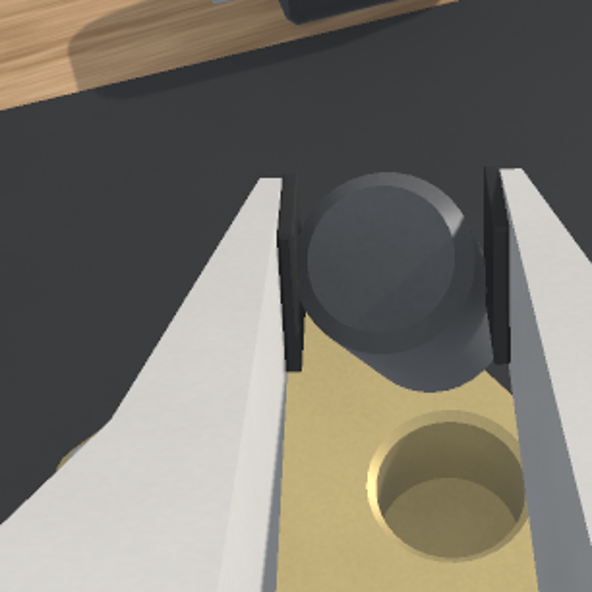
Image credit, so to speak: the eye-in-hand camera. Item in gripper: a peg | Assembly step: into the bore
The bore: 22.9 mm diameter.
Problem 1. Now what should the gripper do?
Tilt the peg's upper end 7.5° to the right and 25.0° away from the viewer, pivoting on its tip. Shift the peg 3 mm to the right and 3 mm toward the viewer. Then guide it straight in.
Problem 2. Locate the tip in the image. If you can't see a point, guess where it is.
(432, 317)
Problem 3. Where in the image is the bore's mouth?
(450, 483)
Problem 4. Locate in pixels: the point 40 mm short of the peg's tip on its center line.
(384, 262)
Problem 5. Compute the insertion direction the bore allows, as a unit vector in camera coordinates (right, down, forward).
[0.00, 0.65, 0.76]
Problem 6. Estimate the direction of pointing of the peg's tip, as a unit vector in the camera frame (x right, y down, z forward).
[0.15, 0.27, 0.95]
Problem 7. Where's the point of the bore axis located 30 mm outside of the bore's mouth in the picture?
(454, 379)
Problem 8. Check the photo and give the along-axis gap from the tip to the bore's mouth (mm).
40 mm
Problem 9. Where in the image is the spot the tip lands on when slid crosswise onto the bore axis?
(455, 339)
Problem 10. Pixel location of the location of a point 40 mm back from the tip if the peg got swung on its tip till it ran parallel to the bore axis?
(435, 125)
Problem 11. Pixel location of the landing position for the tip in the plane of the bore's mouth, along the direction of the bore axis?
(431, 463)
